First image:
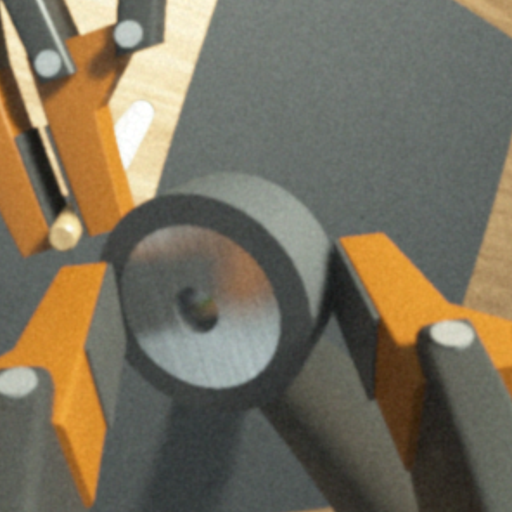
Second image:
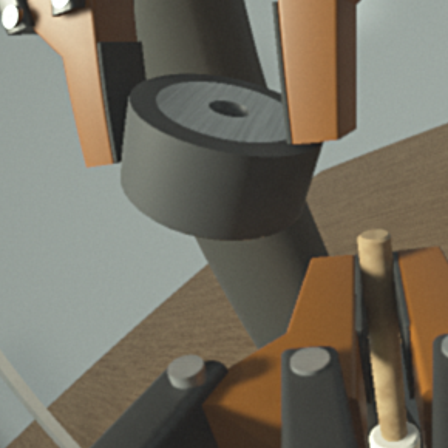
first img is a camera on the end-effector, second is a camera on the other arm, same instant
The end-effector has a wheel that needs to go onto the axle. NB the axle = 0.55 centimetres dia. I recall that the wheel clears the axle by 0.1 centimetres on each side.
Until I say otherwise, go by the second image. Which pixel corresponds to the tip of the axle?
[374, 234]
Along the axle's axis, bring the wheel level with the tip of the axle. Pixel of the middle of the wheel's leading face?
[219, 224]
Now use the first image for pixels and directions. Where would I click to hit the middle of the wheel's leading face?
[237, 273]
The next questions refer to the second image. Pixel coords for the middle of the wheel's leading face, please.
[212, 187]
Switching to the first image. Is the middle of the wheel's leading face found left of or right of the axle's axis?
Right
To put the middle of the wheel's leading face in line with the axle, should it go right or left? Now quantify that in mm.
Left, 31.7 mm
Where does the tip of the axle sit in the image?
[61, 238]
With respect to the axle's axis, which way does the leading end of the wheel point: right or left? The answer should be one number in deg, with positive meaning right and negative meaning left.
+25.5
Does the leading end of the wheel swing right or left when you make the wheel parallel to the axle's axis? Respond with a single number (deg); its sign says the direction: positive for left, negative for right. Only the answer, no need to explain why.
+25.5
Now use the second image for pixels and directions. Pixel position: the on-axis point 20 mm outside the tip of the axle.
[362, 111]
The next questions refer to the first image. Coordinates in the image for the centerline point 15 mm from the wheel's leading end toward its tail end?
[198, 308]
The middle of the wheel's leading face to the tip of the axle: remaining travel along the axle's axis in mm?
7.5 mm
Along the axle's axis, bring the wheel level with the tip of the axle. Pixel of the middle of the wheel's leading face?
[235, 255]
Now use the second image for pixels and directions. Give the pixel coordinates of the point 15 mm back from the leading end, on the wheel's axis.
[228, 113]
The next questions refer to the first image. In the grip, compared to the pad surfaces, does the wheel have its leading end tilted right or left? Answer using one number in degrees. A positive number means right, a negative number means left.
+25.9
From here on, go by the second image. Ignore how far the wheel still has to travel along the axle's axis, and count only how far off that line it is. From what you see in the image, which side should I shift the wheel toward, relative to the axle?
The right
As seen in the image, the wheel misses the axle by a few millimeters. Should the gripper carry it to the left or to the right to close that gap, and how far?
To the right, 26.6 mm
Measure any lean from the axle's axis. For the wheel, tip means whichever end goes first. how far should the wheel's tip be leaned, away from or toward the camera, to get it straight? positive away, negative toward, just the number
-15.3°
